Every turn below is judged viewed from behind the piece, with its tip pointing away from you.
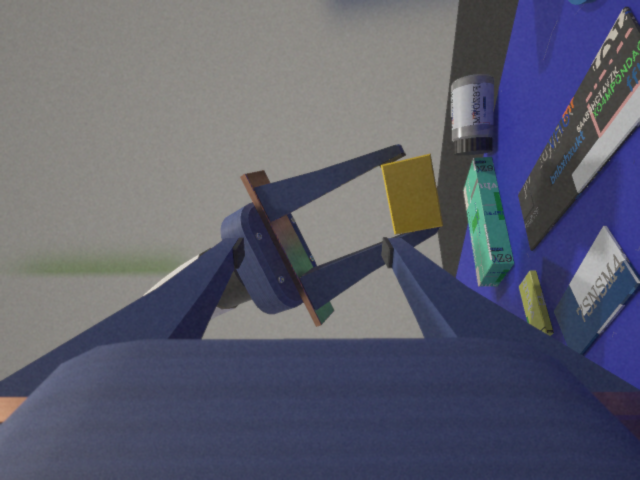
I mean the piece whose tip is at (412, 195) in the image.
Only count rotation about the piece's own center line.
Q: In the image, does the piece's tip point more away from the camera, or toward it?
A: toward
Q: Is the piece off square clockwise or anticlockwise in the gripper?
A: anticlockwise
